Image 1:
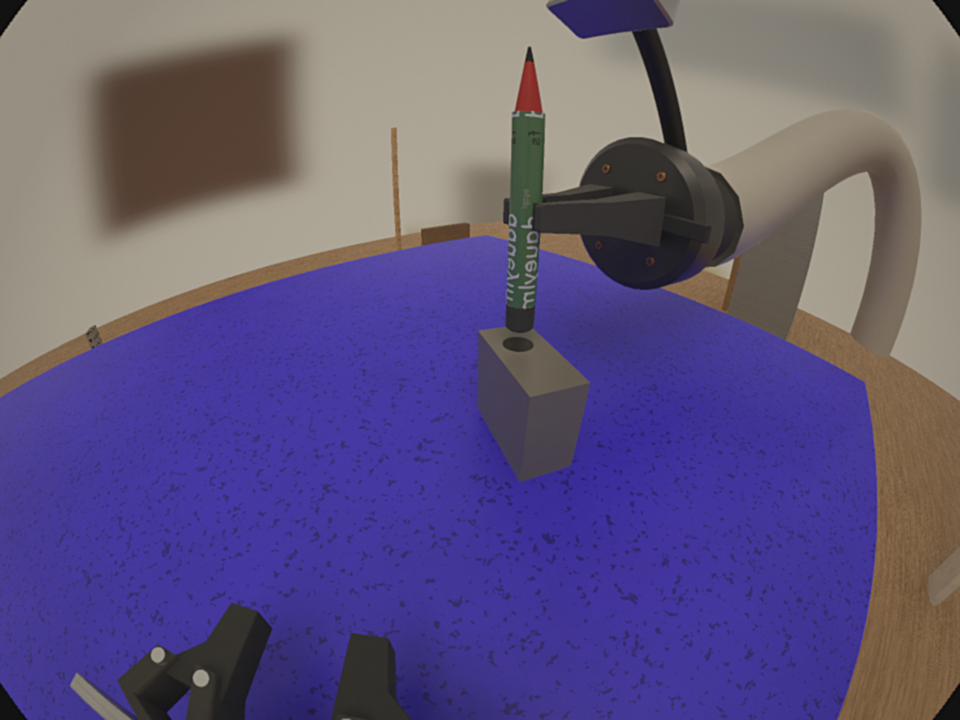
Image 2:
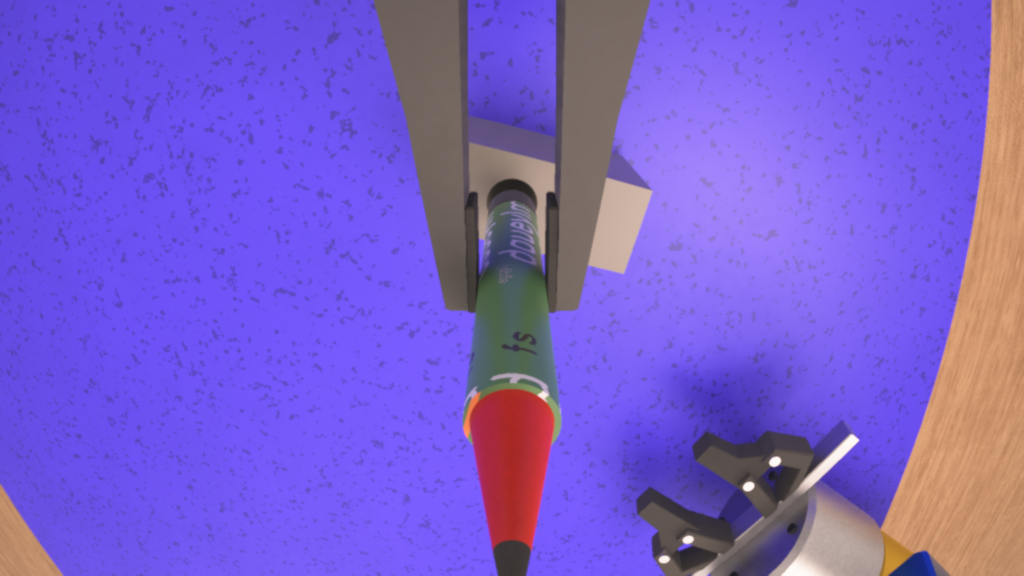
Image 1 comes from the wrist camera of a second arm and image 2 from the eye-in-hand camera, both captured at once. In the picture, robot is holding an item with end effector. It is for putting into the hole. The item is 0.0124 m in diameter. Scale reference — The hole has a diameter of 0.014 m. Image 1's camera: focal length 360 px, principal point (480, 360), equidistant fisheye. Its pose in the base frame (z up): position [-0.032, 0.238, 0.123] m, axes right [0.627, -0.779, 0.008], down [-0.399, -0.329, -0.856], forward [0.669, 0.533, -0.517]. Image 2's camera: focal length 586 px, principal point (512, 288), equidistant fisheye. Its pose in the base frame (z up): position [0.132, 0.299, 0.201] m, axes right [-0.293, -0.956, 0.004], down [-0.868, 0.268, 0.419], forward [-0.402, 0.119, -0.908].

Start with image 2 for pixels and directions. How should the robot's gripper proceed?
It's lined up and straight, so push it straight in.
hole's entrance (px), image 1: (518, 344)
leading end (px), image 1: (519, 327)
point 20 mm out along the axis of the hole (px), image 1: (520, 302)
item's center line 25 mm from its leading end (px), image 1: (522, 272)
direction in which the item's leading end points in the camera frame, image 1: [-0.01, 0.86, 0.51]
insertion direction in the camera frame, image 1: [-0.01, 0.86, 0.52]
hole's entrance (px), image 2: (511, 203)
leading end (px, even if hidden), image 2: (512, 211)
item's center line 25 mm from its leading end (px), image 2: (512, 245)
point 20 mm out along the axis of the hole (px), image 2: (512, 226)
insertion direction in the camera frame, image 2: [0.00, -0.42, 0.91]
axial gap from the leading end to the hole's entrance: 8.1 mm
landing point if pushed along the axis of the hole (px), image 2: (511, 203)
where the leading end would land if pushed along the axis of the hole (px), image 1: (518, 344)
